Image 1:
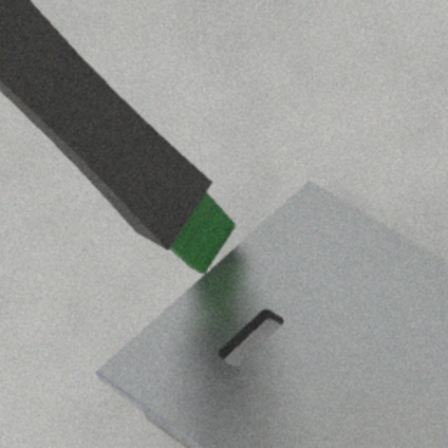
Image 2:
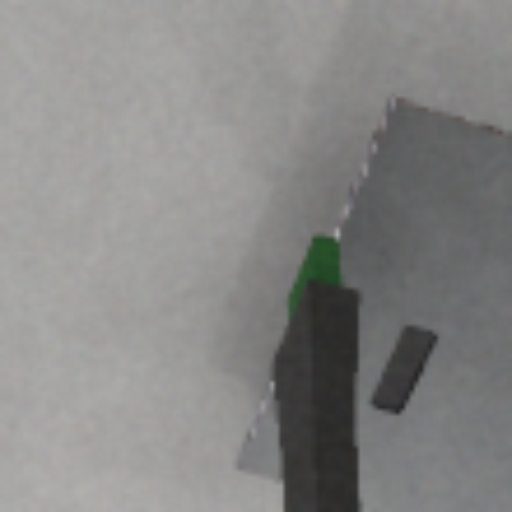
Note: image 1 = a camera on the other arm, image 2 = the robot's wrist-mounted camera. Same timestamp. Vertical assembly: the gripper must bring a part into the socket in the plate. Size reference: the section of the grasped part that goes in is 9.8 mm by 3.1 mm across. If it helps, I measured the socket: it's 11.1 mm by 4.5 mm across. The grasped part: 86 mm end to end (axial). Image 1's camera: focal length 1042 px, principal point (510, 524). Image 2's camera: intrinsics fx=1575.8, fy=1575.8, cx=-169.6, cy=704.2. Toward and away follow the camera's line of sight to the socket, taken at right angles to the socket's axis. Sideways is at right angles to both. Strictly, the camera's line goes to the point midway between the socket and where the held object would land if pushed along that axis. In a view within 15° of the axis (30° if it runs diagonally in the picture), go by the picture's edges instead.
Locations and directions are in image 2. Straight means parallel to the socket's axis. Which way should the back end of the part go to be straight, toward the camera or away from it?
Toward the camera, by 14°.

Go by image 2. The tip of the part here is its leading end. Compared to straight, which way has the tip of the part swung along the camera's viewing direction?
Toward the camera

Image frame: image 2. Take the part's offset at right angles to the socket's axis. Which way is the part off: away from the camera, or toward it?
toward

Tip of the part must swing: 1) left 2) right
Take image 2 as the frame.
1

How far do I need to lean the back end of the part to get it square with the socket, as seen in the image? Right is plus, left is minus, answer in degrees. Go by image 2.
12°

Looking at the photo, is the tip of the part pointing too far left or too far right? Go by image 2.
It's pointing too far right.

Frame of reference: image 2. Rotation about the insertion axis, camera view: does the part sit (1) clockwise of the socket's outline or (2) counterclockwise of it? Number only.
2

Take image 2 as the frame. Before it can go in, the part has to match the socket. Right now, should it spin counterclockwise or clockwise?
clockwise

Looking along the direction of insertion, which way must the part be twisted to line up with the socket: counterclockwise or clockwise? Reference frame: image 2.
clockwise

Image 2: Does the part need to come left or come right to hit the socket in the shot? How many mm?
Right, 4.0 mm

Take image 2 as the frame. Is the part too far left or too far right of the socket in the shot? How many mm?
Left, 4.0 mm

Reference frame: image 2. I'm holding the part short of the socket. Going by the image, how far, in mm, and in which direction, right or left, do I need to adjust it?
4.0 mm, right
